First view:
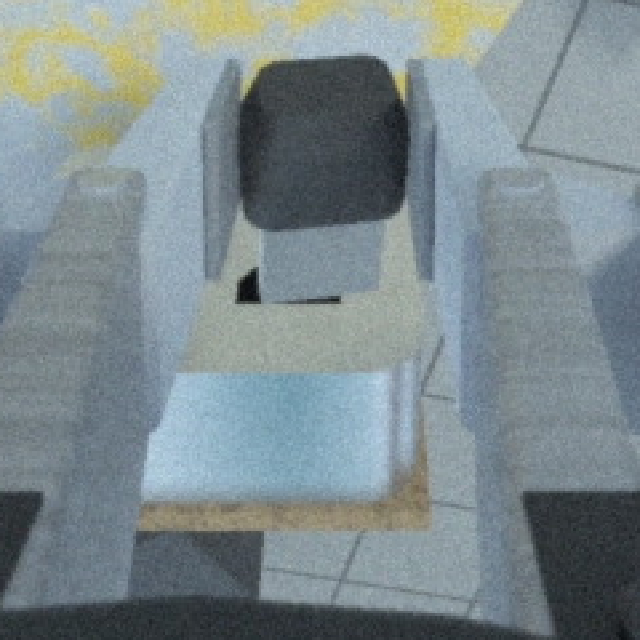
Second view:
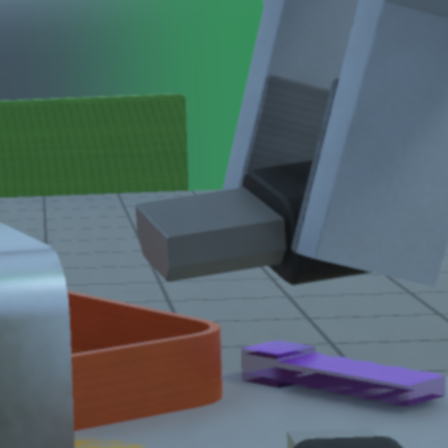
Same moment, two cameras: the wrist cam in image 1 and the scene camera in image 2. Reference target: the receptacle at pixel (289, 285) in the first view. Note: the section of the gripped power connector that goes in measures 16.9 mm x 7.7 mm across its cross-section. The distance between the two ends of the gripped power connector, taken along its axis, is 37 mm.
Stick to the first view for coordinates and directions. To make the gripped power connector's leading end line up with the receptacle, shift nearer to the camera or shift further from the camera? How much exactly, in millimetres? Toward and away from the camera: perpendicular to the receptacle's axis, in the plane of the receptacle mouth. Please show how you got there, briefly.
The first view: tip at [316, 276], receptacle at [289, 285]
The second view: tip at [152, 244], receptacle at [31, 350]
Let g be the gap along the axis, d the offset away from the first view's camera, and s the offset to the right in the first view
s ≈ 4.3 mm
In the first view it looks 0.9 mm out along the axis: 0.69 g + 0.72 d - 0.01 s = 0.9
In the second view it looks 19.1 mm out along the axis: 0.97 g - 0.06 d + 0.23 s = 19.1
Solving: g = 17.7 mm, d = -15.7 mm
Answer: further, 15.7 mm
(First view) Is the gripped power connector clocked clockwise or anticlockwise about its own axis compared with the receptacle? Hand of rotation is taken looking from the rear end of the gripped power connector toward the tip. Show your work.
Across its tip, its midline runs from [259, 283] to [372, 270]
Matched to the receptacle, that would run from [259, 274] to [373, 278]
So it's rolled about 10° anticlockwise
Answer: anticlockwise
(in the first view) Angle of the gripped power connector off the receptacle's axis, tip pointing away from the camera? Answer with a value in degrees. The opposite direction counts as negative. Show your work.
If it were straight, the gripped power connector would be seen about 44° from end-on
It's seen about 39° from end-on
Its rear end leans 44 - 39 = 5° nearer to the camera, so its tip points further from the camera
Answer: 5
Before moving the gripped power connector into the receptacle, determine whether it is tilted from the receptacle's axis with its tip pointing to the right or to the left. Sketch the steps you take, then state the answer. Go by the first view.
Tip at [316, 276]
30 mm back along its center line: [324, 122]
If it were straight, that would be at [313, 109]
The difference has a component of 10.3 px to the right
At about 7.57 px/mm, that's 10.3 / 7.57 = 1.4 mm
Its rear end leans asin(1.4 / 30) = 3° that way, so its tip points to the left
Answer: left
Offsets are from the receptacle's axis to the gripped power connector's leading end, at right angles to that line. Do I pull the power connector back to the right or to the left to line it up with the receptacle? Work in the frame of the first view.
left
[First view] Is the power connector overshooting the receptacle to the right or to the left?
right
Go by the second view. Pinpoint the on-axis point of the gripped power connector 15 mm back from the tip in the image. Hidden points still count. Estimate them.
[249, 229]
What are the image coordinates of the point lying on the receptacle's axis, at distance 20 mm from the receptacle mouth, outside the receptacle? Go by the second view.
[159, 340]
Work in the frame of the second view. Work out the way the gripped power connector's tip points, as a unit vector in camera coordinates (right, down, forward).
[-0.98, 0.14, -0.14]
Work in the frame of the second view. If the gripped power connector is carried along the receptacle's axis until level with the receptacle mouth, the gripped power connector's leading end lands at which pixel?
[36, 253]
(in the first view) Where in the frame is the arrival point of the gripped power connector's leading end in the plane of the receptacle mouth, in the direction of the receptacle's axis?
[318, 361]
